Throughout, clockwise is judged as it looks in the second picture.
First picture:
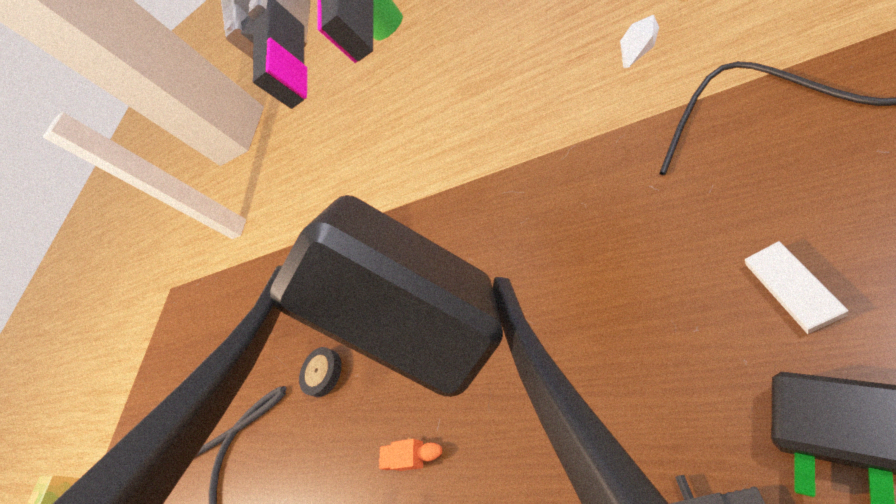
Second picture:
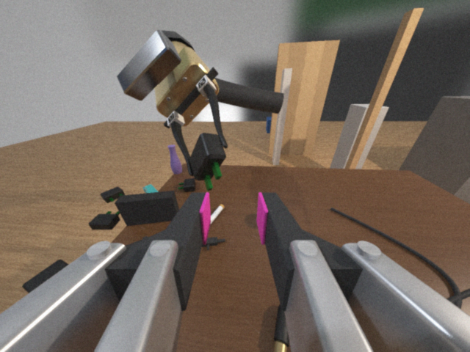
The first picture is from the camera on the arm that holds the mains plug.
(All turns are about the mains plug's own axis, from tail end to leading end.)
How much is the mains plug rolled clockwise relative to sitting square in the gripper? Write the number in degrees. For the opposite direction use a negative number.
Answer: -26.5
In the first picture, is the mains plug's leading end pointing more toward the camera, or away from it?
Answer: away
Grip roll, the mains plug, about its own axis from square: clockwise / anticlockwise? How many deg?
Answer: 26.5° anticlockwise
